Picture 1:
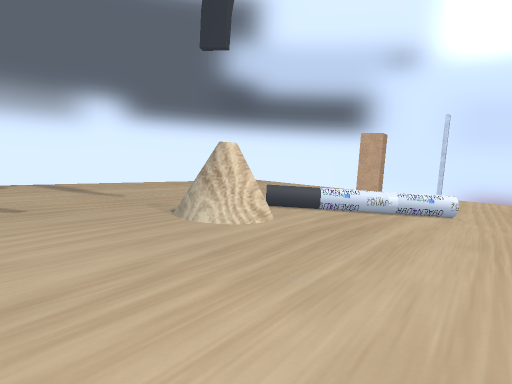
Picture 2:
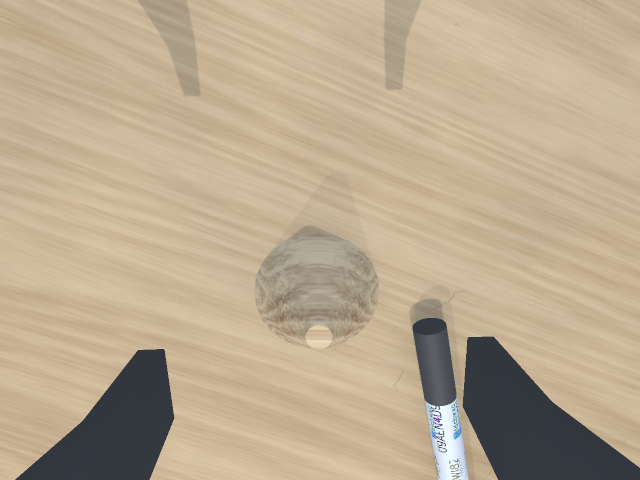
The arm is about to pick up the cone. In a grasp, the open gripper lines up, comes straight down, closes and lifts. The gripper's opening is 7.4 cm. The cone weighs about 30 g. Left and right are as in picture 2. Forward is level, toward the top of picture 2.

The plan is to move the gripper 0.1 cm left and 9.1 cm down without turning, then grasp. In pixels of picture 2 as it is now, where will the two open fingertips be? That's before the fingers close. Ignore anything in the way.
[224, 260] and [396, 254]

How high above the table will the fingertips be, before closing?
2.0 cm

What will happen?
A finger catches its edge, and pushes it aside.
